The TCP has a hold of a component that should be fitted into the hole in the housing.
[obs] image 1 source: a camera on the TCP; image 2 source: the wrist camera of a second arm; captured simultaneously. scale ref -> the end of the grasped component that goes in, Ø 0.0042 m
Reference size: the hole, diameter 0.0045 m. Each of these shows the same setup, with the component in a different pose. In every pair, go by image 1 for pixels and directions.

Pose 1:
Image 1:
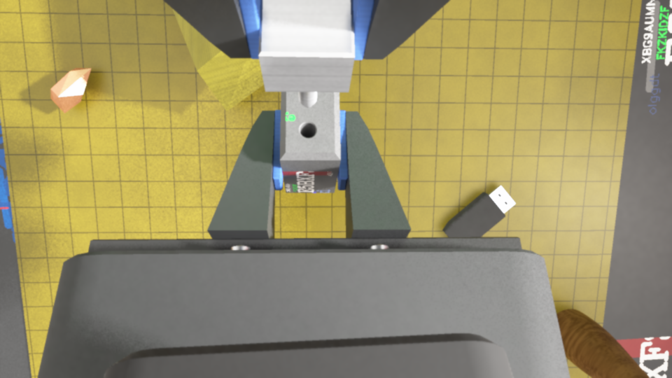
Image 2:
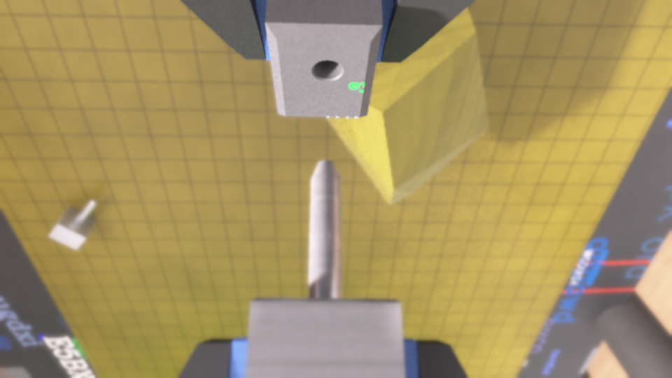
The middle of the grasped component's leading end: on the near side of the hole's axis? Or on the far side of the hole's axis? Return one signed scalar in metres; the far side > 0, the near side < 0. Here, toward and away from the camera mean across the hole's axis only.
0.0000
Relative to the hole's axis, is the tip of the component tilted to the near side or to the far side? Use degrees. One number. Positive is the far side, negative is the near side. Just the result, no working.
0
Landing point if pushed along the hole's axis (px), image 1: (307, 130)
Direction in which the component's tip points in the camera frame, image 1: [-0.05, 0.27, 0.96]

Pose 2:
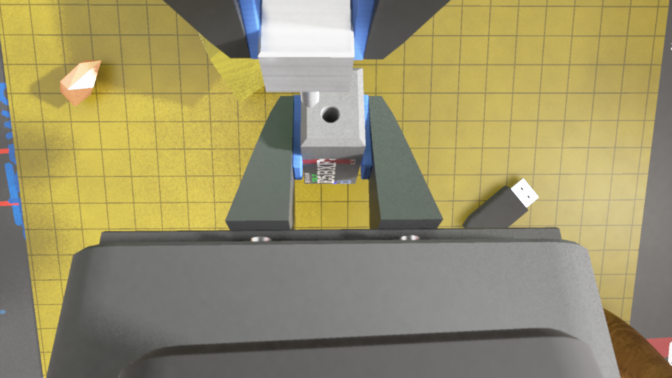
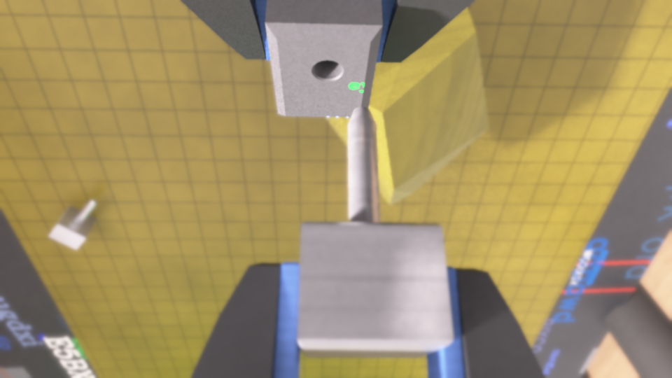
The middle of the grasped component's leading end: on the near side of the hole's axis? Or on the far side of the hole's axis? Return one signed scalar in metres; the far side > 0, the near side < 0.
-0.0007
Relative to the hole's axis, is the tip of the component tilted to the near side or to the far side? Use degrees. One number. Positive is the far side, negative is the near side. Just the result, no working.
0
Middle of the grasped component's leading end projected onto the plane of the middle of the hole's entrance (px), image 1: (310, 116)
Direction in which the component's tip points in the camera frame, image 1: [-0.03, 0.27, 0.96]
